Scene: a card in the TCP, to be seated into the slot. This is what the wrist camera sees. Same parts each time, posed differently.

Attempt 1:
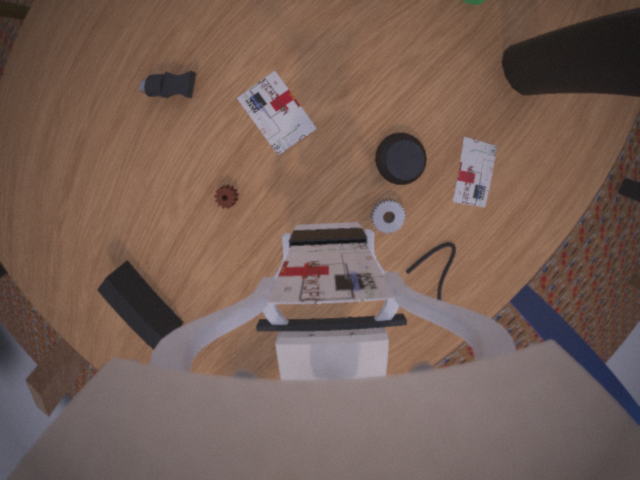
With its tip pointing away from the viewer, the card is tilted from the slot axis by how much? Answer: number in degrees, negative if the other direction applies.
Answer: 0

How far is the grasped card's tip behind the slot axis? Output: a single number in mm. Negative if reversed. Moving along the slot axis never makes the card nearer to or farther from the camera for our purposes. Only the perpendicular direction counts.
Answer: 0.0

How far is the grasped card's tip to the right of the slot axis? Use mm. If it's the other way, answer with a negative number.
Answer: 0.0

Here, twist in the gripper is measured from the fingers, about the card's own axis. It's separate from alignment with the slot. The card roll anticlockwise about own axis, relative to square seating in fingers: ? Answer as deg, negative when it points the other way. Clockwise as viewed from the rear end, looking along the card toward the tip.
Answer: 0

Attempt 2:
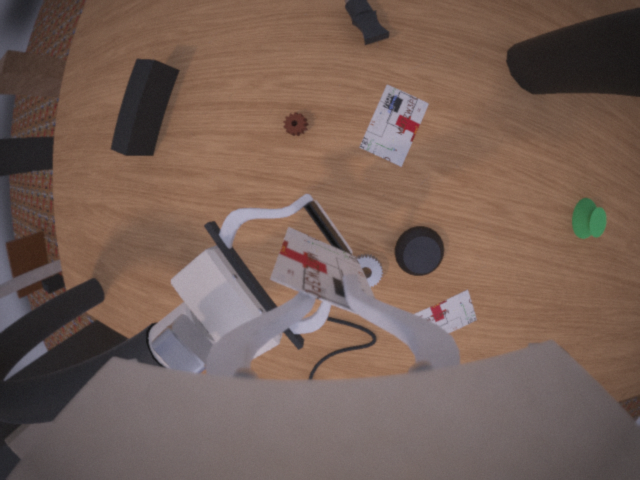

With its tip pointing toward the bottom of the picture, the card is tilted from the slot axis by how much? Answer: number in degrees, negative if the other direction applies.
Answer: -7

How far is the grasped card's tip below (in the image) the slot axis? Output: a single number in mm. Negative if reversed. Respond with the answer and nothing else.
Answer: 3.3

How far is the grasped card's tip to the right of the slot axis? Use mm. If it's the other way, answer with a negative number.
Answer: -4.3

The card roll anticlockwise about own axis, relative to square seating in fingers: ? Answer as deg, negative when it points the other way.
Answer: -28

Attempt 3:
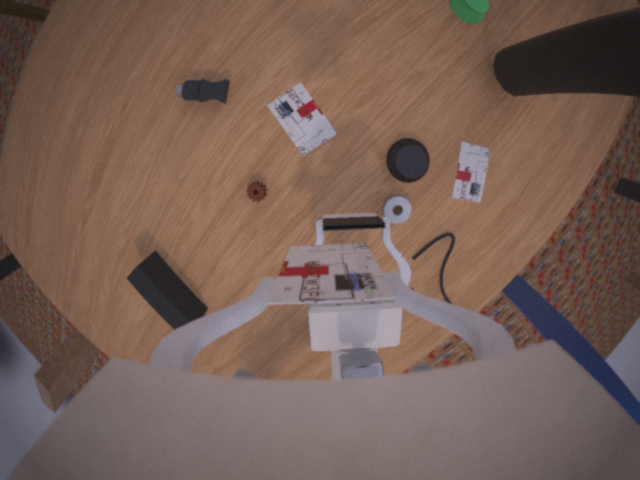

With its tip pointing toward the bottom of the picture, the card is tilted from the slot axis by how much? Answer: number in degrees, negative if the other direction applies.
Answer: 0

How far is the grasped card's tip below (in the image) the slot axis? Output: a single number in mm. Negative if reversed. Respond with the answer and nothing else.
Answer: 1.5

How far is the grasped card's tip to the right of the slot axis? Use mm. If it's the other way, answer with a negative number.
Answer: -25.1

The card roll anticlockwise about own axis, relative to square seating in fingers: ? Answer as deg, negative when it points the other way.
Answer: 0

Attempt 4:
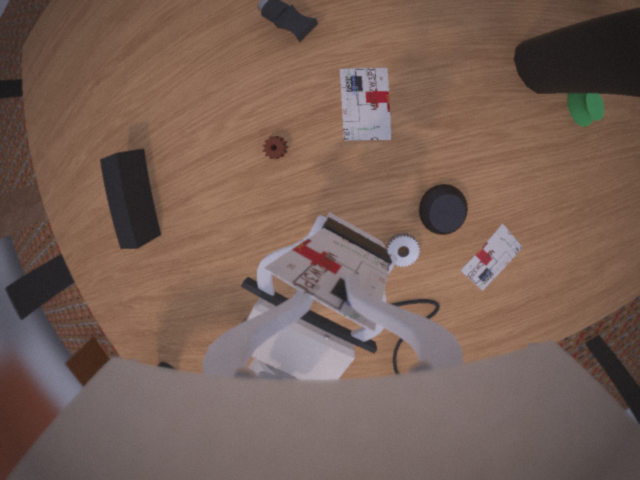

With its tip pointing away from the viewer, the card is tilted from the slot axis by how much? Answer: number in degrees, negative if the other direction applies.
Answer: 3

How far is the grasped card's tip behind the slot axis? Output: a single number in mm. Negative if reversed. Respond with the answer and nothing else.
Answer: -2.8

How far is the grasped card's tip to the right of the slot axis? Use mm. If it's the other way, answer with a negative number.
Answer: -0.7

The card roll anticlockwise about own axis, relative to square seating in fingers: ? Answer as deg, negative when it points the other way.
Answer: -28

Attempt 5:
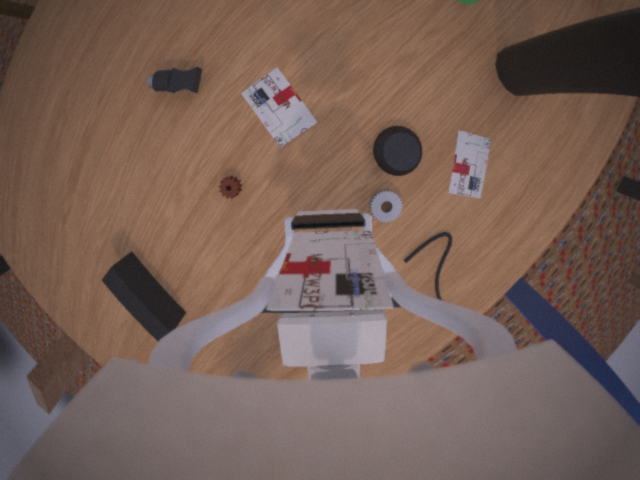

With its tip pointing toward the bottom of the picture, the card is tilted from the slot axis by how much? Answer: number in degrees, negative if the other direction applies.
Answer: -9

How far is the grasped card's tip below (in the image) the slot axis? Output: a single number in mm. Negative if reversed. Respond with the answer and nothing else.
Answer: 0.6

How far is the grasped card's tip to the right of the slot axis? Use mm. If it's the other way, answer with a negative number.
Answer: 2.7

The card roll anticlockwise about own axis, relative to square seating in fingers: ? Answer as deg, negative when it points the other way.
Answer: 0

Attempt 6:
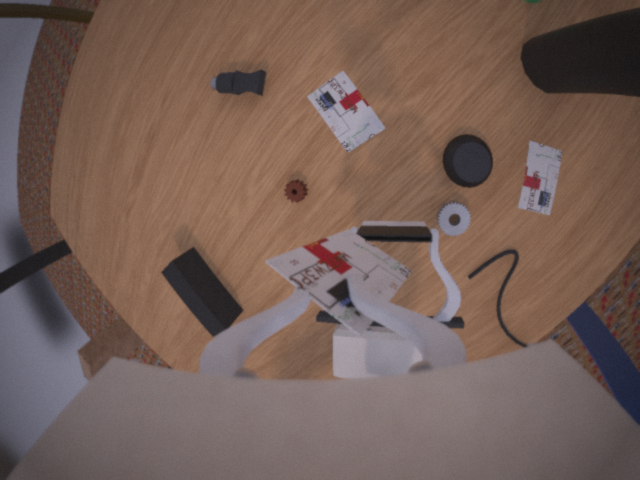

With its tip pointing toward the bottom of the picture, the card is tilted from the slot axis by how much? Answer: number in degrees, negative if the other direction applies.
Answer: 0

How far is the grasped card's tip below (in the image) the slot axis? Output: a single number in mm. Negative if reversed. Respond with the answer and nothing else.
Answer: 4.4

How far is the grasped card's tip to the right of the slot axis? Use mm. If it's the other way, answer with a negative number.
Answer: -9.9

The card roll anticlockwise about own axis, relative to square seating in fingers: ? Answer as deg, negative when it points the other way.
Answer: -29

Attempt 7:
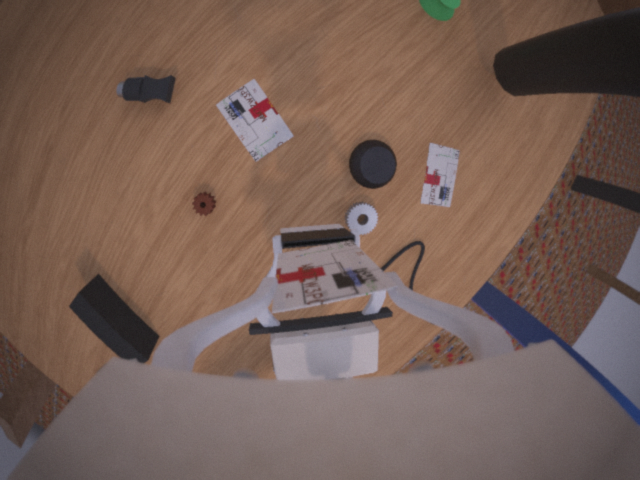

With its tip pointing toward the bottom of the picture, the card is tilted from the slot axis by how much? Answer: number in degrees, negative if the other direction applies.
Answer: -1

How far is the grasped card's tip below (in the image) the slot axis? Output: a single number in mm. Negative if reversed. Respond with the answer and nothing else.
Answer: -0.3

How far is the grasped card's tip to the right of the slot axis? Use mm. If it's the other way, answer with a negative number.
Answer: -5.6

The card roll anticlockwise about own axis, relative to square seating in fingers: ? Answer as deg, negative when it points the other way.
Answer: 6

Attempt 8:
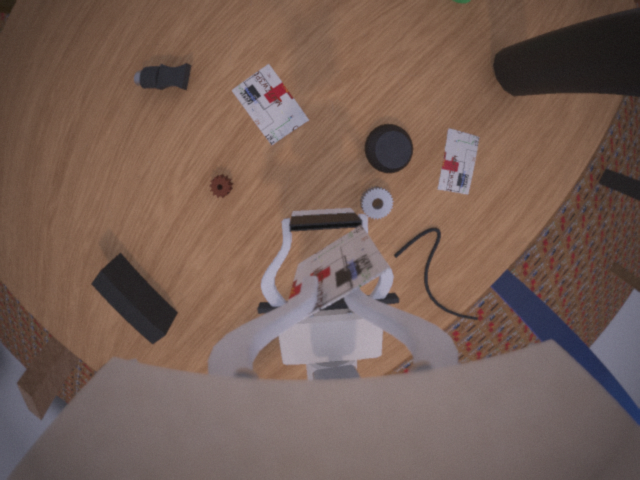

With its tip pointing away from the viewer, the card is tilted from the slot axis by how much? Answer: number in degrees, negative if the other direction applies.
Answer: 3

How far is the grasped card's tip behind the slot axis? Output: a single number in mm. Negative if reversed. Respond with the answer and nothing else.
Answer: 7.8

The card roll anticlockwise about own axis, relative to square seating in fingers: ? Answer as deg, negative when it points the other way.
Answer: 30
